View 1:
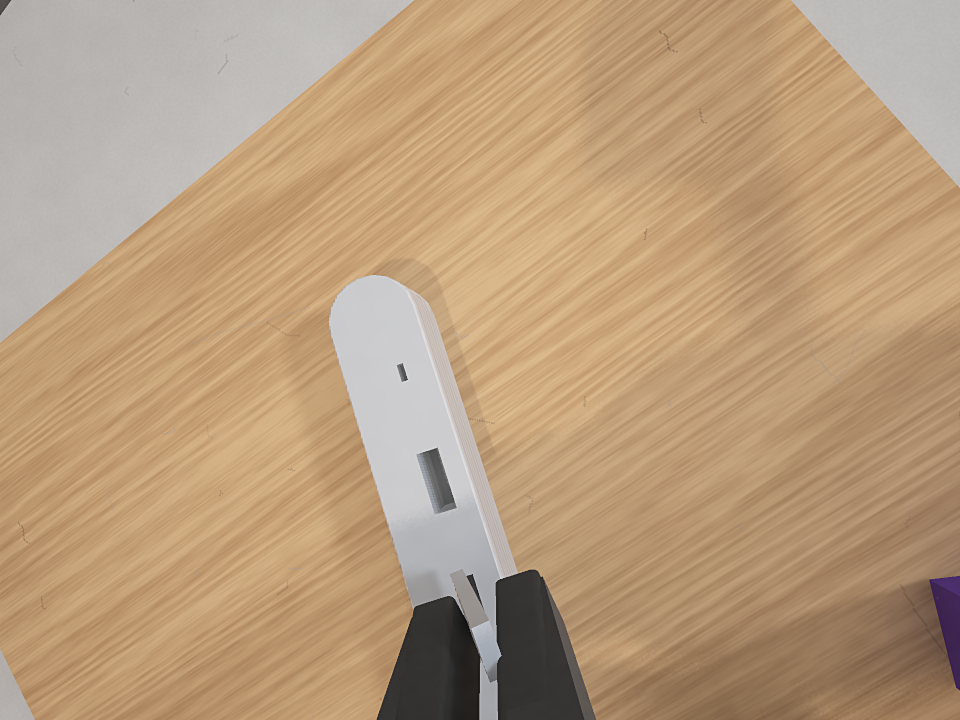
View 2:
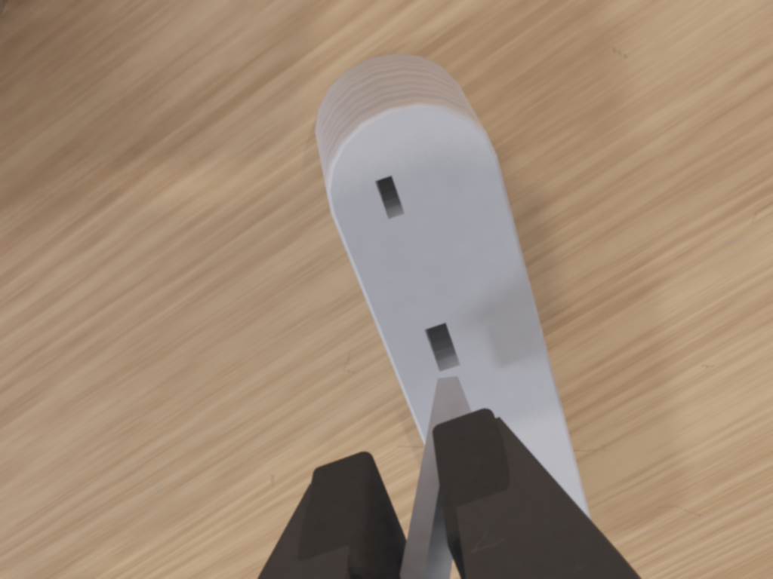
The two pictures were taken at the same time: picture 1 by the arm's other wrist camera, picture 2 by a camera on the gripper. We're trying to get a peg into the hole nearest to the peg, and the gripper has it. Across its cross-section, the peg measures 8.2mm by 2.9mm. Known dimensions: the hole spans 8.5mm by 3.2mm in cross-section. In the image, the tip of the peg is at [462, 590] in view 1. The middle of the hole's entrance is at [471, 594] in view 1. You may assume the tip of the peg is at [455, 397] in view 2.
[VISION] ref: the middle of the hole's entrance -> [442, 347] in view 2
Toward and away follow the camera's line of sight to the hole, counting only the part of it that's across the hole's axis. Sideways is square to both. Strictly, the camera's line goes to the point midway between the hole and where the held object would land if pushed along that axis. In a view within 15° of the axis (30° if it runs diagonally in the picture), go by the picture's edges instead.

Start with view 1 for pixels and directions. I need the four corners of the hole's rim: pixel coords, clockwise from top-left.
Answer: [459, 577], [472, 574], [484, 611], [471, 614]

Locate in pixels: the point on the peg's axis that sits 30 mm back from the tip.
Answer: [484, 640]

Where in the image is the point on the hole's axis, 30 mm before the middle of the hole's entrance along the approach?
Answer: [439, 663]

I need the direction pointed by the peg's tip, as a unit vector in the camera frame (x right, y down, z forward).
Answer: [-0.15, 0.16, 0.98]

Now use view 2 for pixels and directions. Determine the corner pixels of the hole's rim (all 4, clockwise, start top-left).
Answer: [424, 329], [445, 322], [460, 364], [439, 371]

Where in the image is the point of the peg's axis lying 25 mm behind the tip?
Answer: [430, 548]

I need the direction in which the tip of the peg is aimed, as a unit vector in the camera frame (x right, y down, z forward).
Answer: [0.18, -0.64, 0.75]

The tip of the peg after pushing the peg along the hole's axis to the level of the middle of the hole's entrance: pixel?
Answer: [445, 366]

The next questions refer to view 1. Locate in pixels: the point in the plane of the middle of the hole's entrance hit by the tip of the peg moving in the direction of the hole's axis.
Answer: [468, 578]

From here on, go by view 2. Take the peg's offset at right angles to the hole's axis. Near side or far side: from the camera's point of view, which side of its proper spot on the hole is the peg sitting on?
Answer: Far side

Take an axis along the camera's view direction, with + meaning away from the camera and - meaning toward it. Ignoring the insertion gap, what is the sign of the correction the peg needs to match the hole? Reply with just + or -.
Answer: -

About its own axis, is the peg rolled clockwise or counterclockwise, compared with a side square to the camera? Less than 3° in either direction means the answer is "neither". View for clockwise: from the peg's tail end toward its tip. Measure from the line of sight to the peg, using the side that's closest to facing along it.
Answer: Counterclockwise

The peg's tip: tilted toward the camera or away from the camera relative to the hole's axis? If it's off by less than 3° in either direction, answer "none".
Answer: none

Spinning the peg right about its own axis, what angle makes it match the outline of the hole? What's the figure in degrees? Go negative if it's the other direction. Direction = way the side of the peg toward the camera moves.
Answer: +1.9

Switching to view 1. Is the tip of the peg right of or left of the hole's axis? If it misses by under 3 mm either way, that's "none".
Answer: none

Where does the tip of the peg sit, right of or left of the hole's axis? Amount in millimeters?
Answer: Left, 2 mm
